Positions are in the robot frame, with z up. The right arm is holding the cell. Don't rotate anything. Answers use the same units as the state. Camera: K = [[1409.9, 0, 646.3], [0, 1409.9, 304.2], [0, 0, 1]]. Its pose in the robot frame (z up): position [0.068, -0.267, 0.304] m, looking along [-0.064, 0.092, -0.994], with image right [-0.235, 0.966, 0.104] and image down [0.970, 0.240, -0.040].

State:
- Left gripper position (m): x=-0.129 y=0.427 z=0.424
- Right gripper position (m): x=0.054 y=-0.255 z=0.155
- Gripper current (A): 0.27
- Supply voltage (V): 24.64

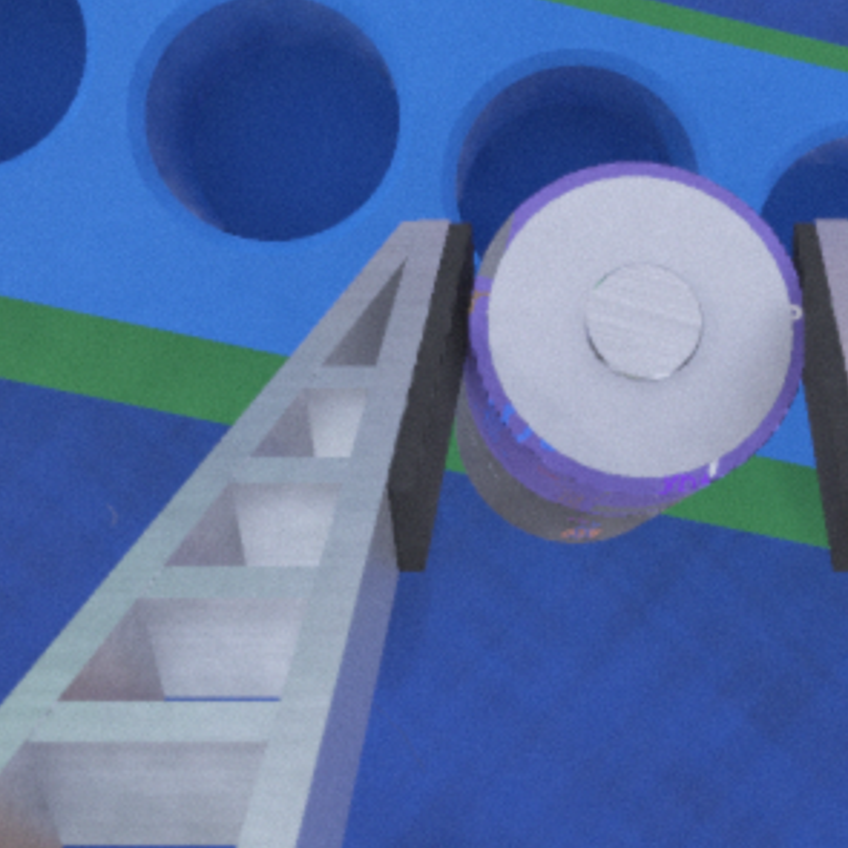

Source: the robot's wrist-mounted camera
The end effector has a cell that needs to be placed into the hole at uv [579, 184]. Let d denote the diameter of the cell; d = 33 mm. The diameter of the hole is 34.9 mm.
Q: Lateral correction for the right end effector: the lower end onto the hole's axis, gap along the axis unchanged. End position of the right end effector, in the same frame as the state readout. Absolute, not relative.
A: x=0.022 y=-0.262 z=0.155
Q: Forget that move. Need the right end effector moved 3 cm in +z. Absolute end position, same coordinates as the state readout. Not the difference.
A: x=0.054 y=-0.255 z=0.185
